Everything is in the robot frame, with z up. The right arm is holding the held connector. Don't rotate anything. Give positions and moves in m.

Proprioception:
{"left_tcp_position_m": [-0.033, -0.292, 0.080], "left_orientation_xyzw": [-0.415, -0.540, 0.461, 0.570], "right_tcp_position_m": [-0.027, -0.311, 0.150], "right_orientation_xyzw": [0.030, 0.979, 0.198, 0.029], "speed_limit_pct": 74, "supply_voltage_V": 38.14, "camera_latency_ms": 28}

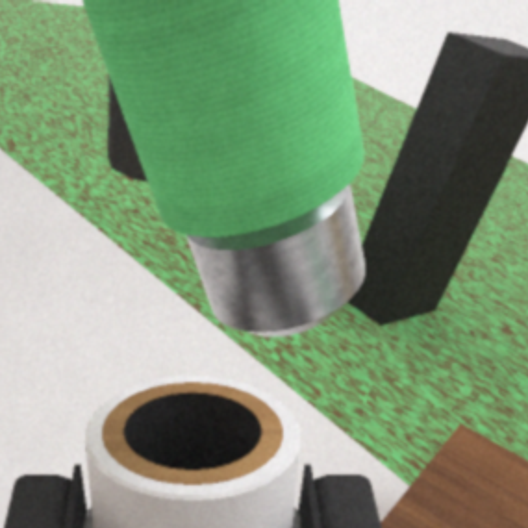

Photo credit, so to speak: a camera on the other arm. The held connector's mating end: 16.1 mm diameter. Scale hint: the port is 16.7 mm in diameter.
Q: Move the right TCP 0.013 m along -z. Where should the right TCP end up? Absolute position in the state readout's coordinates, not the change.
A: [-0.027, -0.311, 0.137]
